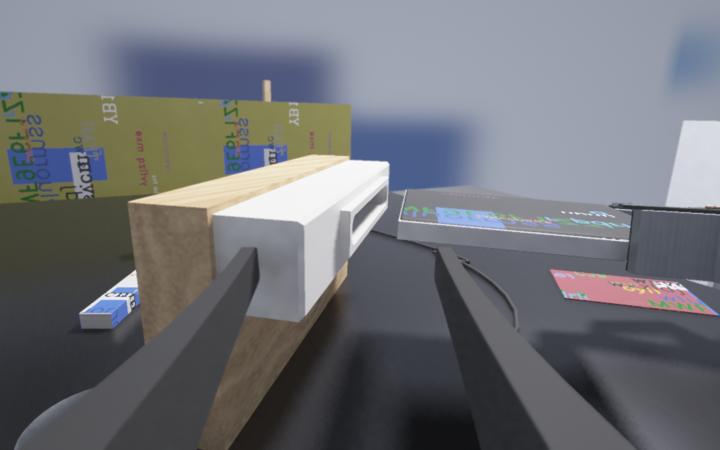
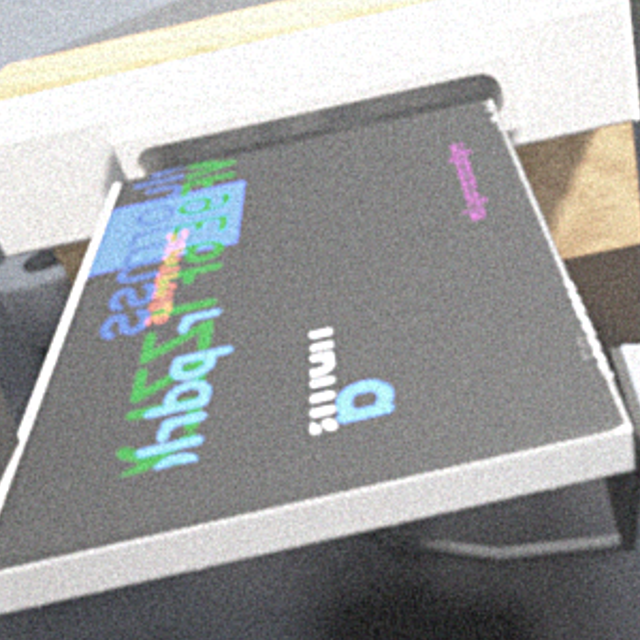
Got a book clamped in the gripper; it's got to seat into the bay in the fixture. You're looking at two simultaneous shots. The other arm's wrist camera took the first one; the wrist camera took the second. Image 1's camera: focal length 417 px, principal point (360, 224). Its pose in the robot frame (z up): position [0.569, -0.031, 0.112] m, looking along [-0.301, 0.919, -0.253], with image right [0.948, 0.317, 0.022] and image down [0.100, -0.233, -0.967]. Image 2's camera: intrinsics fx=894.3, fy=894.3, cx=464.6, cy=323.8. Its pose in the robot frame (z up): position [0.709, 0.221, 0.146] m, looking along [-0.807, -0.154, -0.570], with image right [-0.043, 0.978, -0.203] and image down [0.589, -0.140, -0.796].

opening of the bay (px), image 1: (373, 209)
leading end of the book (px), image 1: (402, 209)
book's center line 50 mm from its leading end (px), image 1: (509, 218)
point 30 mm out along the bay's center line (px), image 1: (435, 213)
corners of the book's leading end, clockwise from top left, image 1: (406, 189), (405, 201), (397, 238), (398, 220)
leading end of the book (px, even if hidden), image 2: (309, 156)
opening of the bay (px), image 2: (318, 134)
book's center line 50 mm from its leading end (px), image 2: (310, 277)
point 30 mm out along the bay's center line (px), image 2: (308, 191)
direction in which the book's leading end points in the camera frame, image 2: [-0.14, -0.58, 0.80]
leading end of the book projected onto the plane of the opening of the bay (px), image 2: (314, 131)
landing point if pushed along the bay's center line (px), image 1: (373, 207)

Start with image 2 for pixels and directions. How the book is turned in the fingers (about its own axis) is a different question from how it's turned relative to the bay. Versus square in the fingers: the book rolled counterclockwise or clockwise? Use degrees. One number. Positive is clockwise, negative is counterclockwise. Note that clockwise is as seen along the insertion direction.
-9

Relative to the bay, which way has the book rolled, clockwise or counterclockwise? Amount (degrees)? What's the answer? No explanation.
clockwise, 2°

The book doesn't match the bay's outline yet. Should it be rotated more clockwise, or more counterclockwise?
It should be rotated more counterclockwise.

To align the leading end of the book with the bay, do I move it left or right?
right

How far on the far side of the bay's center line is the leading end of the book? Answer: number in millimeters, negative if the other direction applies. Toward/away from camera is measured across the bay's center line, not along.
-0.7

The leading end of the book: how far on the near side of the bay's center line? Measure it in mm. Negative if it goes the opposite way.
0.7

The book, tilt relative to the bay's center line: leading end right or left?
left

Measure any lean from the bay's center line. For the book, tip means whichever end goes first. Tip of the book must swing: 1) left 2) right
2

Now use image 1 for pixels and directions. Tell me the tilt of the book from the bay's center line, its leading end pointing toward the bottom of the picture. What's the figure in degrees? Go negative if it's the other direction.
-1

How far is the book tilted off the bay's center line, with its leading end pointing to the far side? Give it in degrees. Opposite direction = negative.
-5
